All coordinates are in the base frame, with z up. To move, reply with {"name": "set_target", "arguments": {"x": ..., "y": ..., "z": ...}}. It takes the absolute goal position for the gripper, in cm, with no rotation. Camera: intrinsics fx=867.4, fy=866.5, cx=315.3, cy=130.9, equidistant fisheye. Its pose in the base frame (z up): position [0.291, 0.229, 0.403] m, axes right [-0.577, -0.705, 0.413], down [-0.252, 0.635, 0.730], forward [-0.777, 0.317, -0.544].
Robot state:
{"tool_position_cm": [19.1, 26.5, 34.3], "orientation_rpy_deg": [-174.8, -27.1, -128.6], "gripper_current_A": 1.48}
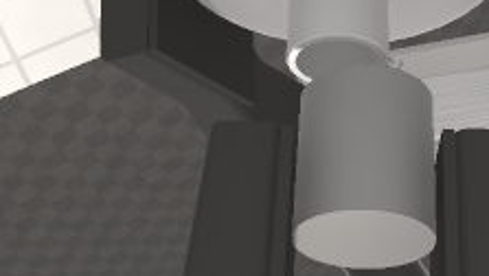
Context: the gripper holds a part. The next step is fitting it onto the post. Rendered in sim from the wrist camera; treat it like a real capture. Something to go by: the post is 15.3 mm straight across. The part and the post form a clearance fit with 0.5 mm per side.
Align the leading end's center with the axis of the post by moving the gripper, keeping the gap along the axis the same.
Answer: {"name": "set_target", "arguments": {"x": 19.6, "y": 26.6, "z": 34.2}}
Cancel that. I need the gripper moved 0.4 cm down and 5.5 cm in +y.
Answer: {"name": "set_target", "arguments": {"x": 19.1, "y": 32.0, "z": 33.9}}
